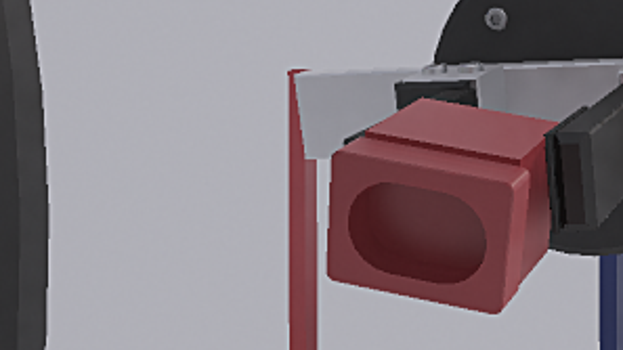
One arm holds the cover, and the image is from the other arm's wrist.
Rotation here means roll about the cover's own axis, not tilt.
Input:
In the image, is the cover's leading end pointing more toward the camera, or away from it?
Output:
toward

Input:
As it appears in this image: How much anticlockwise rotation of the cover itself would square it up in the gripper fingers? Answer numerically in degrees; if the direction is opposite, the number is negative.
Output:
12
